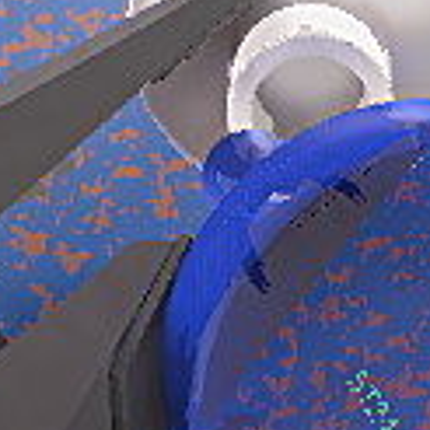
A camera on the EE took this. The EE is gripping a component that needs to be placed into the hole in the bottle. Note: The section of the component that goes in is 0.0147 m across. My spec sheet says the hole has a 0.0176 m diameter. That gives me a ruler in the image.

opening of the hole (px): x=311, y=114
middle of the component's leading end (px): x=248, y=175
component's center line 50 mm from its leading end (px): x=407, y=341
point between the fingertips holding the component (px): x=418, y=313
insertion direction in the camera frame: [-0.09, -0.26, 0.96]
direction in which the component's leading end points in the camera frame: [-0.39, -0.17, 0.90]
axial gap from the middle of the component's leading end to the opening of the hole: 22.3 mm
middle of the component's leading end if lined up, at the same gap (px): x=314, y=172
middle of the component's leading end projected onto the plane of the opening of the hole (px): x=254, y=116

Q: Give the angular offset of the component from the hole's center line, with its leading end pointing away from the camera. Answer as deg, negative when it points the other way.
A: 5

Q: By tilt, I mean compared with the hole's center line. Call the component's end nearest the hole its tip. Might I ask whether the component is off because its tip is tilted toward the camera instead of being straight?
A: No

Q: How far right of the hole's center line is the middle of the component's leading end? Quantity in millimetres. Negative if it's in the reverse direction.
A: -8.1

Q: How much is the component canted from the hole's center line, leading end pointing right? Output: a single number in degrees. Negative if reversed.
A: -17

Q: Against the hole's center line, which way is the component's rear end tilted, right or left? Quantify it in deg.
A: right, 17 degrees
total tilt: 18 degrees
